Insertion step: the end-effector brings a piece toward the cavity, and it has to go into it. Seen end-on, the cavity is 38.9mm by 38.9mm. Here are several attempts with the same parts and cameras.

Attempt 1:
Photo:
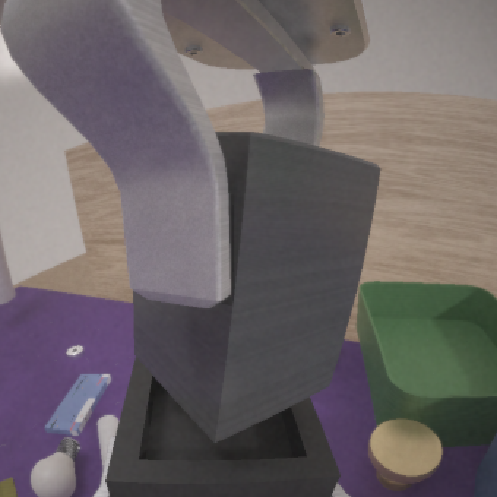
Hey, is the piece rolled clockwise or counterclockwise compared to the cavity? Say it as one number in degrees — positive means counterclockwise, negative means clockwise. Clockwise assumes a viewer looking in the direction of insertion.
33
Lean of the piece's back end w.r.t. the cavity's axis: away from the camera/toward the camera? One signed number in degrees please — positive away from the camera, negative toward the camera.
1

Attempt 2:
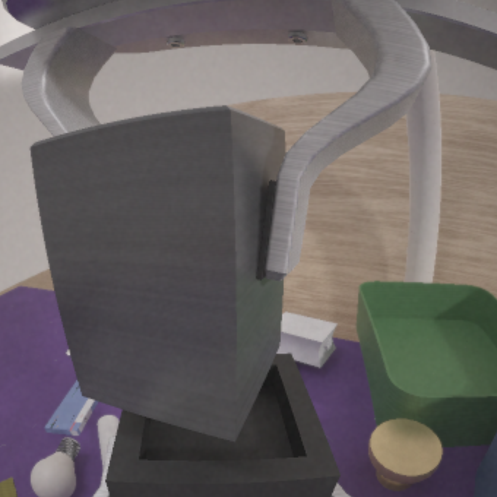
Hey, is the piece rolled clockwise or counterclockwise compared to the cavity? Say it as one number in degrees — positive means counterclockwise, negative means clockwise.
-25
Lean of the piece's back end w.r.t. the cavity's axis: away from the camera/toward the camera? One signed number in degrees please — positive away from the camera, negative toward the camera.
0

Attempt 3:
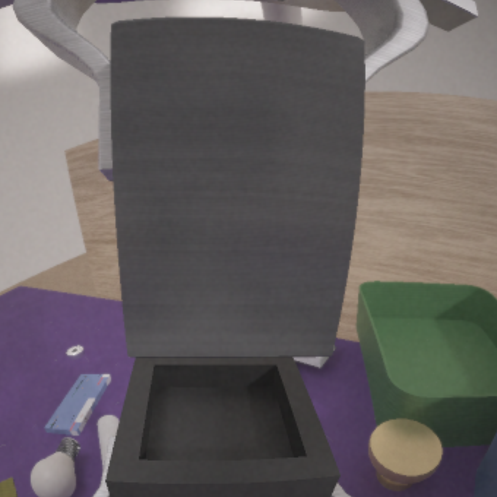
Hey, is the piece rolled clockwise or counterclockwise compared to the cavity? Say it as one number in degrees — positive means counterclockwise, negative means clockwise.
0
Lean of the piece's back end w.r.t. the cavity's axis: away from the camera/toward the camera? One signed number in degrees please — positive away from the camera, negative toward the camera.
0

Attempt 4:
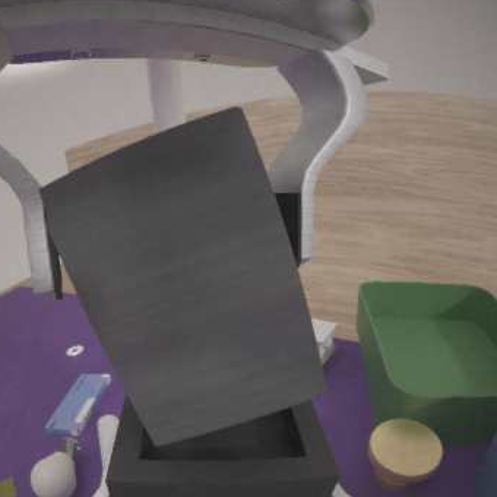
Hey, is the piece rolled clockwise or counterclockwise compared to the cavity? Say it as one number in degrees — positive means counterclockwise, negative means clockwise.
1
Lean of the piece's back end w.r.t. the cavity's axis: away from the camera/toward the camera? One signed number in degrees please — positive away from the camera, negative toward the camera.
5

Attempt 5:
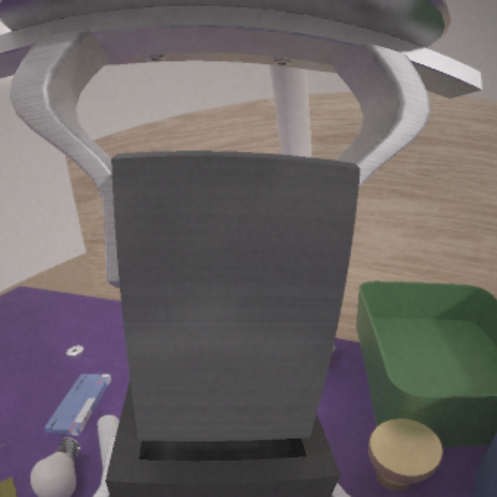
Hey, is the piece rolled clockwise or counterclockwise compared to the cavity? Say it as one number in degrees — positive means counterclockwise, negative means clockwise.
0
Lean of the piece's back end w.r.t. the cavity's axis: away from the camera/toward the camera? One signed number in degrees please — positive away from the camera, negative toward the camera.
0
